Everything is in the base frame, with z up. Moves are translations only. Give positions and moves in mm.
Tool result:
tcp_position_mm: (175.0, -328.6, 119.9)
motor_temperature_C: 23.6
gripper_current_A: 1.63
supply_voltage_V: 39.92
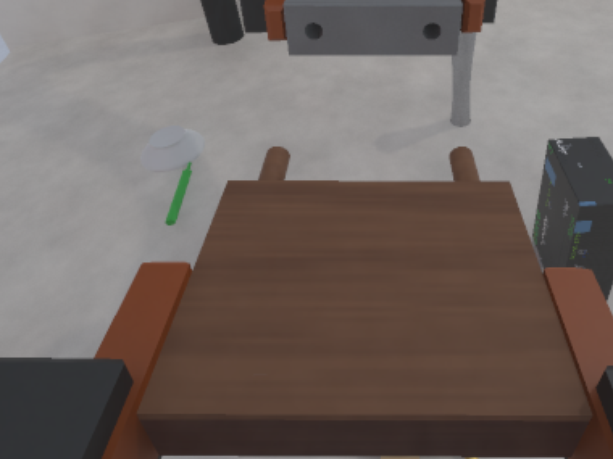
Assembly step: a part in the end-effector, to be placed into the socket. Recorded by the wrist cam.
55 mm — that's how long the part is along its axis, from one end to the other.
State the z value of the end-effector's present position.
119.9
